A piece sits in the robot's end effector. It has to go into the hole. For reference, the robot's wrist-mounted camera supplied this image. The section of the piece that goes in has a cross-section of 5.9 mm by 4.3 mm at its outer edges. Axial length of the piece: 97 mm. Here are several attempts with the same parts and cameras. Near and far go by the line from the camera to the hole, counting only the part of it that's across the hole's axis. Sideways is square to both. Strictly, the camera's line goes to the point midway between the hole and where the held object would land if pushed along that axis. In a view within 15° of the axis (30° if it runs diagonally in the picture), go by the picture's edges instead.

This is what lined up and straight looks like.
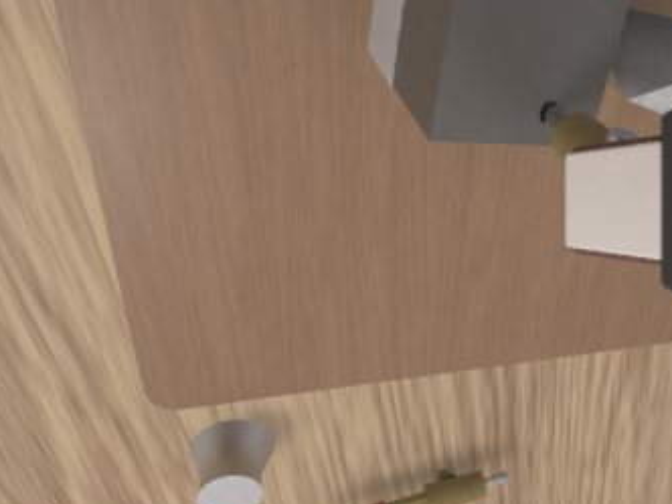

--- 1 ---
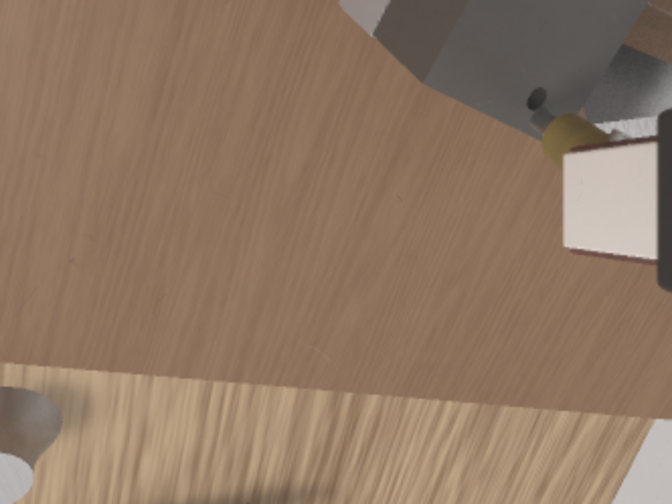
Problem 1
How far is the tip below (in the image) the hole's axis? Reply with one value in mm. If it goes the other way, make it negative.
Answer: +3.5
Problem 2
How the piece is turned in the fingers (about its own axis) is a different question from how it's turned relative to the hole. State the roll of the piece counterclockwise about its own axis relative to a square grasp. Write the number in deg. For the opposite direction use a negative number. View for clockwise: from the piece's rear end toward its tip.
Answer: -19
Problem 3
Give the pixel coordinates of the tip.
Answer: (538, 117)
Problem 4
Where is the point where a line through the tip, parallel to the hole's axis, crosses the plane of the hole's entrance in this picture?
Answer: (530, 110)

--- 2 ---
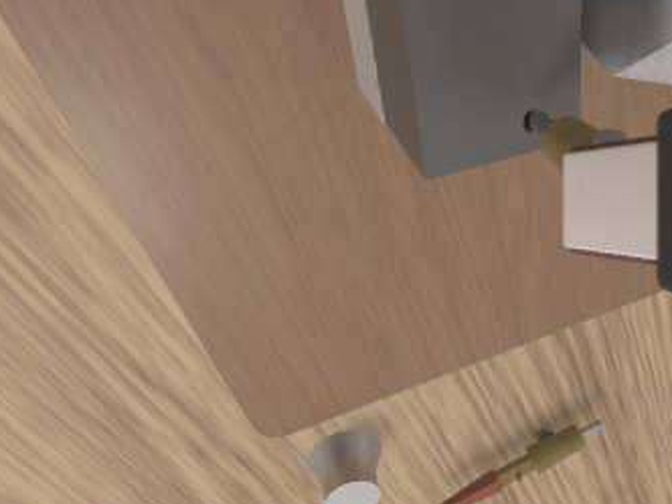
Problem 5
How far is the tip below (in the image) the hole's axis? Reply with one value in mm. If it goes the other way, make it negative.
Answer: -1.0
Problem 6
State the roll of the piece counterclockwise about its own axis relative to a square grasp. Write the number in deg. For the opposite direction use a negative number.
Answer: +15
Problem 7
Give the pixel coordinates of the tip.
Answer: (537, 120)
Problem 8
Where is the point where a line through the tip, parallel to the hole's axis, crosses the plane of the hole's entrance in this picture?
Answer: (525, 110)

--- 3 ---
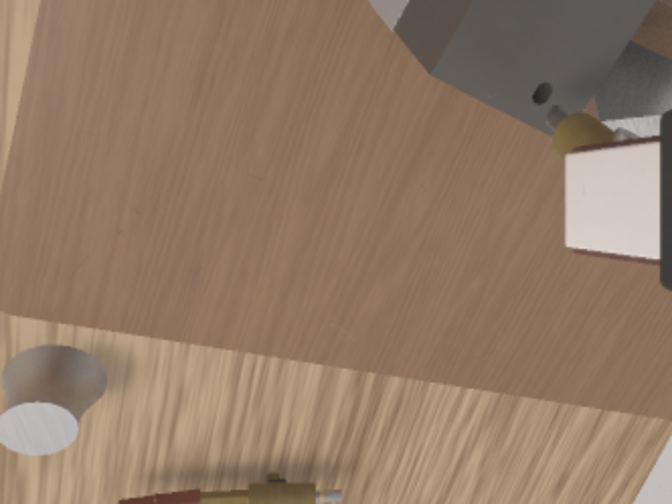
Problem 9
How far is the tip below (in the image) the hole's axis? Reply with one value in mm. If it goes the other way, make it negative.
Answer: +2.3
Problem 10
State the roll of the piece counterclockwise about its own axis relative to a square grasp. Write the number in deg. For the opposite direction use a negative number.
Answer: -14
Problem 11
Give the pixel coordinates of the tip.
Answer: (553, 115)
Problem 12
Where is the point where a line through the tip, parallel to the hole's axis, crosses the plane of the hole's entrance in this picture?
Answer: (535, 98)

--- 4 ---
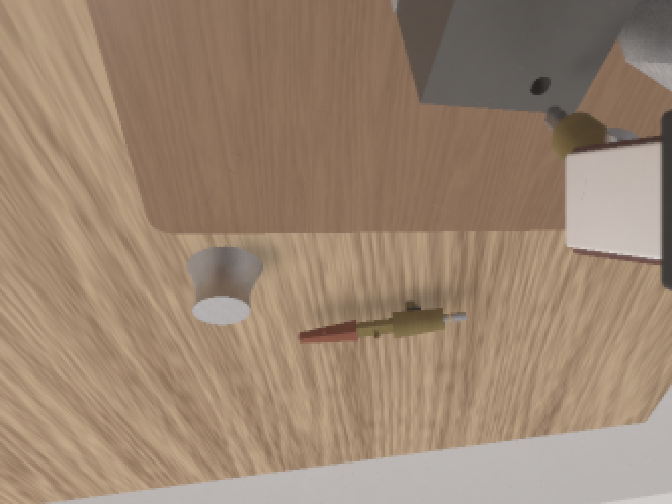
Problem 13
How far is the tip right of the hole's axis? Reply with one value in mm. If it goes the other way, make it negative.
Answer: -0.2
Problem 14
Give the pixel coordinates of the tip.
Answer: (552, 115)
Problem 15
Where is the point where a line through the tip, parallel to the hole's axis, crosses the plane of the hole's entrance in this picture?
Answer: (540, 87)

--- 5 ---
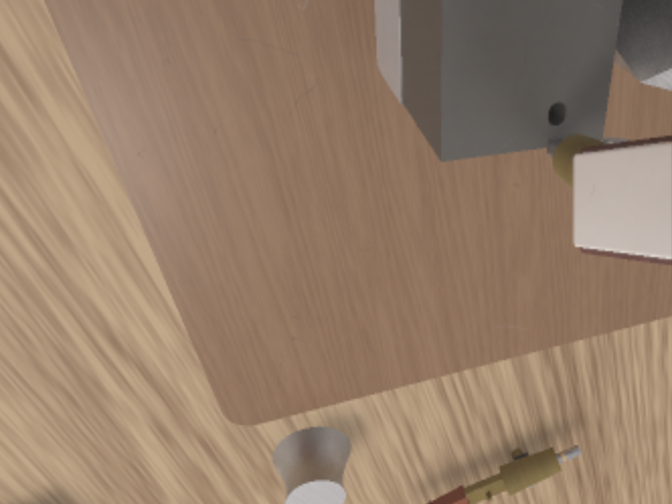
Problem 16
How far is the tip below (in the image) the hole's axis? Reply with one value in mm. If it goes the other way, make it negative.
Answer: +6.8
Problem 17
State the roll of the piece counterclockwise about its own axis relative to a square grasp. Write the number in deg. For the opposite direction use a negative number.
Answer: 0
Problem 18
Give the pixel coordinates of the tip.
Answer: (553, 146)
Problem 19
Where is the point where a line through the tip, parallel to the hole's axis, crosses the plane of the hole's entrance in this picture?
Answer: (552, 144)
